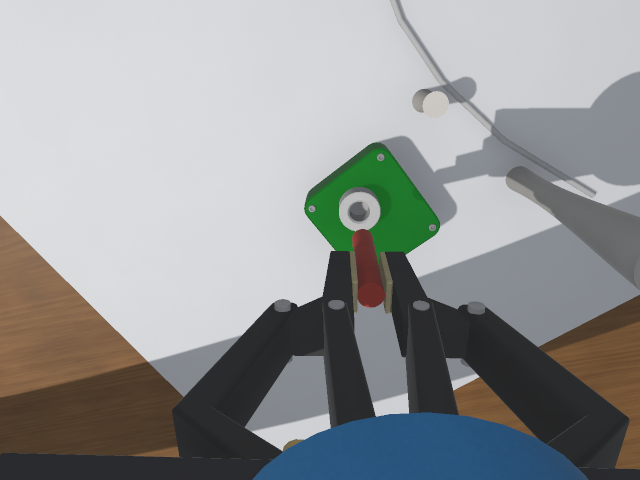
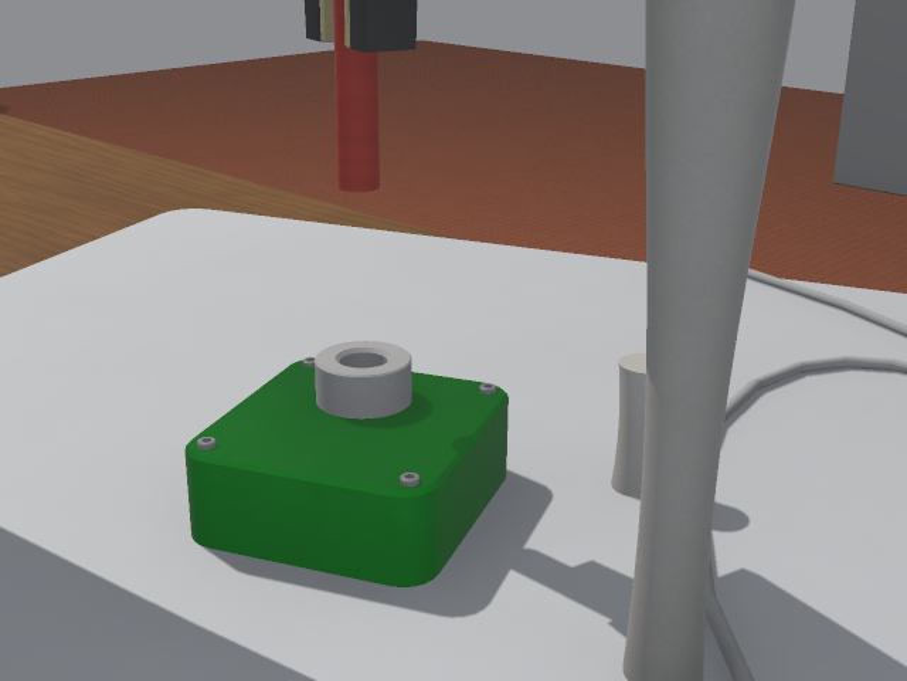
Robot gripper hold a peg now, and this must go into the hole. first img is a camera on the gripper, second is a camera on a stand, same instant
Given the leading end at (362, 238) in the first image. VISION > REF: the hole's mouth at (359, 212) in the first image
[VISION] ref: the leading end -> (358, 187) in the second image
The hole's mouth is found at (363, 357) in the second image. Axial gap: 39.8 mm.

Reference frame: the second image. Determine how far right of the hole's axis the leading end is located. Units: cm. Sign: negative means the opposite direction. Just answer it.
-0.03
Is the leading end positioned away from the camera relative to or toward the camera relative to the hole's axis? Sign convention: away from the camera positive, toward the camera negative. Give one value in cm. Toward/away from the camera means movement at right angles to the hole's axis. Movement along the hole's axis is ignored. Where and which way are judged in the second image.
0.07
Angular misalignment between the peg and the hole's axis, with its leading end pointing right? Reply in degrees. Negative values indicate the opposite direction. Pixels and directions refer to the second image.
0
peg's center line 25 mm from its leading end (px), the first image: (365, 261)
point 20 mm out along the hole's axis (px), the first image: (361, 224)
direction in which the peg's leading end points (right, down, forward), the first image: [0.04, -0.36, 0.93]
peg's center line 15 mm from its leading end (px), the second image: (357, 118)
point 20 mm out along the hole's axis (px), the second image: (361, 274)
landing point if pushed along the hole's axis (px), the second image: (362, 356)
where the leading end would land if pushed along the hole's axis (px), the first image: (358, 212)
